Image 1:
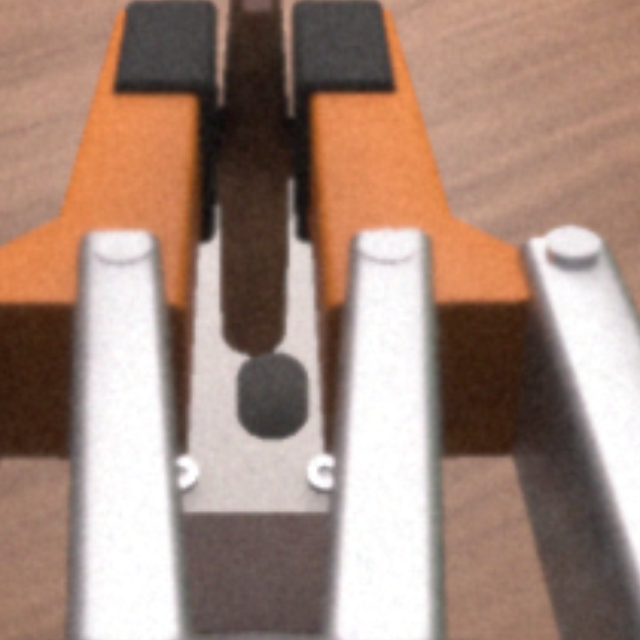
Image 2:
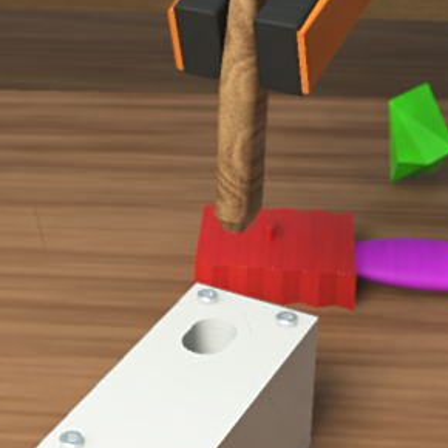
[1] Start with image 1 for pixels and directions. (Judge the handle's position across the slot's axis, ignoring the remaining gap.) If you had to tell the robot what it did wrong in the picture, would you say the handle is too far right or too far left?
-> I'd say it's too far left.
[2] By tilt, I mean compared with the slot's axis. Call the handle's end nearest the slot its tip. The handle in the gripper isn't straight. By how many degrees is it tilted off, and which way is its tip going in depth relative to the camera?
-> 1.8°, tip away from the camera
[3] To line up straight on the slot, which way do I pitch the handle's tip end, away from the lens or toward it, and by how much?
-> Toward the lens, 1.8°
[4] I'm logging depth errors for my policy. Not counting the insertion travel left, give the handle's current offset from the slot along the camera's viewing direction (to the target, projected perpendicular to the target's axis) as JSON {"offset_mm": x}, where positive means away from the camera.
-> {"offset_mm": -7.8}
